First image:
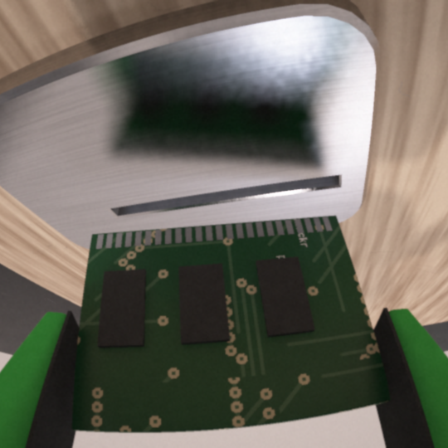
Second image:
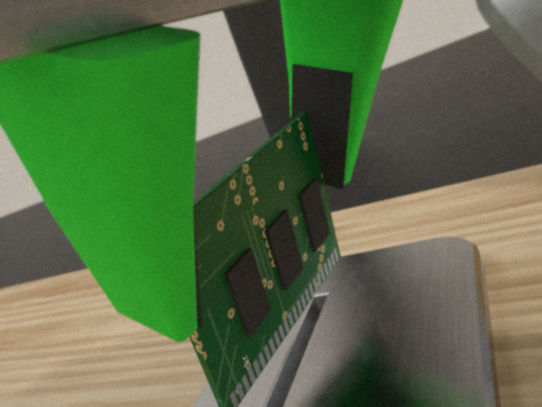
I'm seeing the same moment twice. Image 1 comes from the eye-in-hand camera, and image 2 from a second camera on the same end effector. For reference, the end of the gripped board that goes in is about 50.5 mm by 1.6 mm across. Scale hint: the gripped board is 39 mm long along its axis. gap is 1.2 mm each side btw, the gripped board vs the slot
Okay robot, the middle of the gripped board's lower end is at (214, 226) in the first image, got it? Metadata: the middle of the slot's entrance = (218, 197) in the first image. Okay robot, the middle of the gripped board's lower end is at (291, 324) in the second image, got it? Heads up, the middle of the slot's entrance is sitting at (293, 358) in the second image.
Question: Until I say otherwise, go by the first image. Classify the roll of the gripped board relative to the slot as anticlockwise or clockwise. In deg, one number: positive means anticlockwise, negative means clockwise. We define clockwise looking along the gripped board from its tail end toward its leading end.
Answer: -14
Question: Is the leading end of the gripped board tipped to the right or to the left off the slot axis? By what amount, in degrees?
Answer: 4° left
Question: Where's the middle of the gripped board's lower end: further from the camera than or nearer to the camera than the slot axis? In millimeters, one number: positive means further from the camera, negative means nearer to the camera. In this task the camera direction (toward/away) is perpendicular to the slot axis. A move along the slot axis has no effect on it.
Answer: -2.9
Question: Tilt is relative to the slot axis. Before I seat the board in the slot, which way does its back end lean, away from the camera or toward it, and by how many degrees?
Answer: Toward the camera, by 11 degrees.
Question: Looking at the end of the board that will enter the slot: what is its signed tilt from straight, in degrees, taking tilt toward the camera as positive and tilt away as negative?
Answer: -11°
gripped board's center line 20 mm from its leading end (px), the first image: (223, 318)
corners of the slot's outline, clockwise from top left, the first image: (109, 209), (339, 175), (339, 186), (117, 217)
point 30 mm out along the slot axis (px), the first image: (218, 335)
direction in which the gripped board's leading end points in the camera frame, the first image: [-0.09, -0.77, 0.63]
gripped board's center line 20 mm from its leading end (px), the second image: (268, 247)
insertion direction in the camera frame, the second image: [0.36, 0.90, 0.26]
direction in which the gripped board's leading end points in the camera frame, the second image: [0.25, 0.87, 0.43]
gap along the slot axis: 8.6 mm
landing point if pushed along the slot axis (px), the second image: (305, 357)
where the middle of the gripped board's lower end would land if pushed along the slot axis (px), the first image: (215, 190)
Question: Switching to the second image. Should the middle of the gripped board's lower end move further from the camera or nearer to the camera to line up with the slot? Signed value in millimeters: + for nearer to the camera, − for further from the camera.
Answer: -1.5
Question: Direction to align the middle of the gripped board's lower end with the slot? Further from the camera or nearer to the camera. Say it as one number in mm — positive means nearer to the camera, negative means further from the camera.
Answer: -1.5
